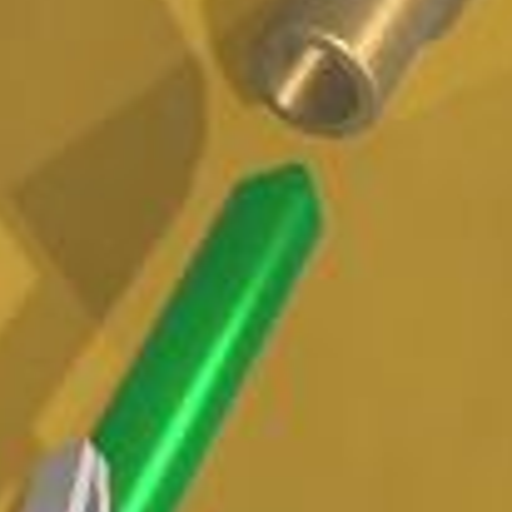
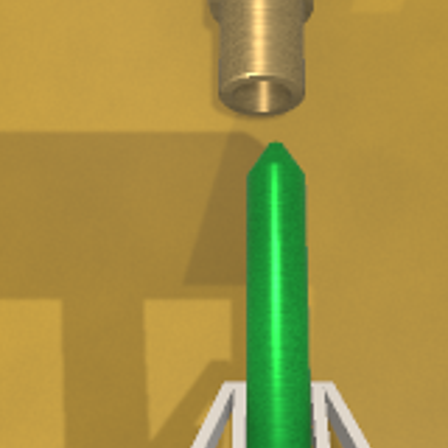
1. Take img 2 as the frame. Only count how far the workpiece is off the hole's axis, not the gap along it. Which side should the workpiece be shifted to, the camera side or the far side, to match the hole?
The far side, 3.0 mm.
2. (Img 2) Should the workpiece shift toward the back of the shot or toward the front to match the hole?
Toward the back
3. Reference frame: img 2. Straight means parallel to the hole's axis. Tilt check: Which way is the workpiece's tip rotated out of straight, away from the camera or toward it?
The tip is rotated 4° away from the camera.
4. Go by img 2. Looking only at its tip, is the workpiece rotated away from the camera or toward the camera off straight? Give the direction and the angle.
Away from the camera, 4°
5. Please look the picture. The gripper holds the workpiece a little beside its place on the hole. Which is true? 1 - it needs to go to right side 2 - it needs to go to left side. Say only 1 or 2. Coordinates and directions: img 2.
2
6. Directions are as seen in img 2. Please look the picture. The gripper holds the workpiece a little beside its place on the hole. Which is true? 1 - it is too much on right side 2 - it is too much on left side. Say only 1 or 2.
1
